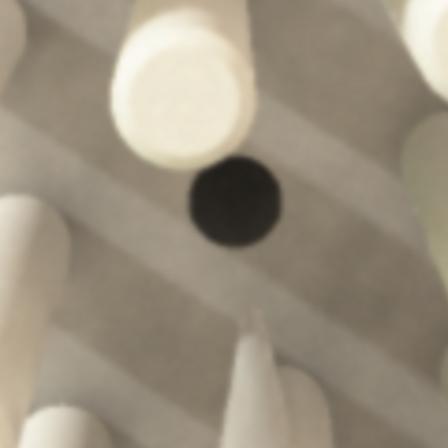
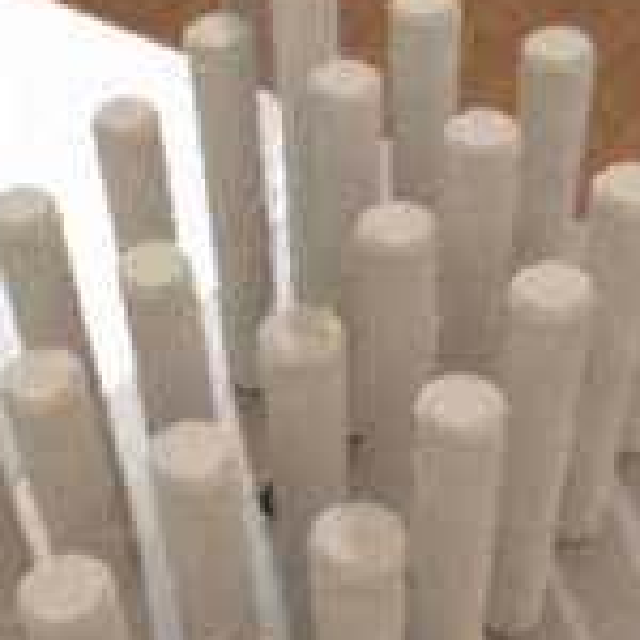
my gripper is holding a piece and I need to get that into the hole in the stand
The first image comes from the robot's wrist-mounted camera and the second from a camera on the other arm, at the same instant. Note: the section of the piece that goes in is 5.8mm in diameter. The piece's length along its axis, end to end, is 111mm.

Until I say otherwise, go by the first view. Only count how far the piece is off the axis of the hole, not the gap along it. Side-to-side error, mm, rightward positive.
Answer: 0.8 mm
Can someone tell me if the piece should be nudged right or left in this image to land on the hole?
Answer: It should be nudged left.
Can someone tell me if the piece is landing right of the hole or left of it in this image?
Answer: It's landing right of it.
